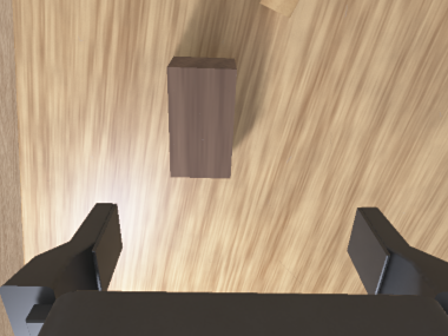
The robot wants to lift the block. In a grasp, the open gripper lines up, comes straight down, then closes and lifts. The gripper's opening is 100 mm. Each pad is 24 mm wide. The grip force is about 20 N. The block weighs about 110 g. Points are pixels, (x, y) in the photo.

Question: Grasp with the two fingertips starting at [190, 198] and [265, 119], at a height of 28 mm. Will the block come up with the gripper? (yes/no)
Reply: no
